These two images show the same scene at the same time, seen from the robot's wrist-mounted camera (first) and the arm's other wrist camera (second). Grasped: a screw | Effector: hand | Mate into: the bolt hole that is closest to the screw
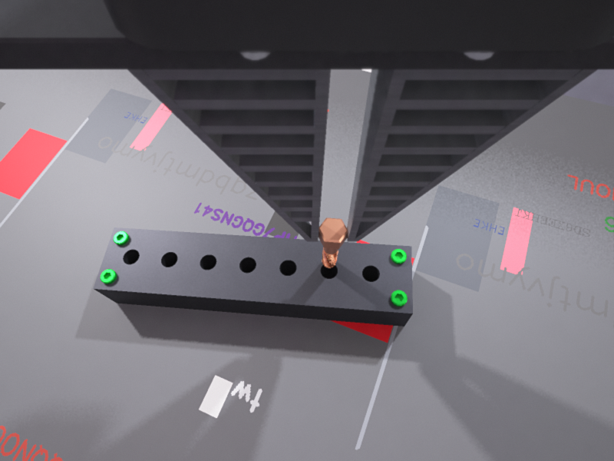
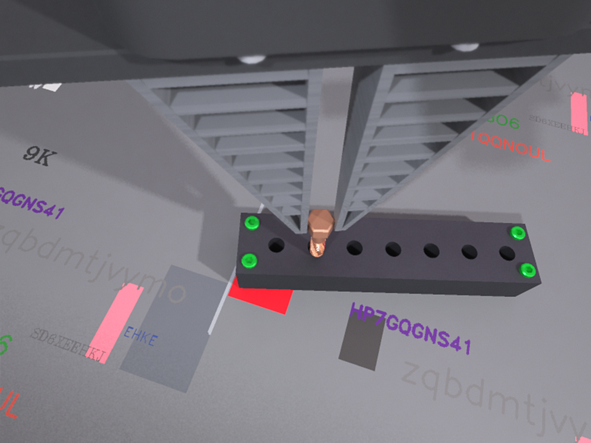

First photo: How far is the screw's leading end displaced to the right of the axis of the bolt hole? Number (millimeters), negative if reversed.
0.1
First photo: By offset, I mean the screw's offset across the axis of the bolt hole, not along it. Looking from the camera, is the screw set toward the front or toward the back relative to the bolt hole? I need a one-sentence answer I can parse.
It is set toward the back.
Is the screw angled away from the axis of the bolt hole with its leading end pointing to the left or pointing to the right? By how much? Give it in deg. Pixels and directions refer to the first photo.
left, 3 deg
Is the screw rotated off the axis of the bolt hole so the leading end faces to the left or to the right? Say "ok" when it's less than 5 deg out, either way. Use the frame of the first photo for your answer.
ok
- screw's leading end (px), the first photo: x=329, y=261
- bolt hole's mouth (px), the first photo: x=329, y=270
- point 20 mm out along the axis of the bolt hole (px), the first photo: x=328, y=251
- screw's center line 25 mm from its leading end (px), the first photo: x=332, y=234
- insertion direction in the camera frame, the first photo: [0.05, 0.45, 0.89]
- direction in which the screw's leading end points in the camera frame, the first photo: [0.00, 0.45, 0.89]
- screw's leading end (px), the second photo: x=316, y=250
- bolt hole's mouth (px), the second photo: x=315, y=246
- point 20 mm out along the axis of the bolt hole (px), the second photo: x=320, y=226
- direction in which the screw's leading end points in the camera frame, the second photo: [0.00, 0.45, 0.89]
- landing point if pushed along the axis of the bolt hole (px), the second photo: x=316, y=252
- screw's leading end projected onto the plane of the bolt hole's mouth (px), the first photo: x=329, y=263
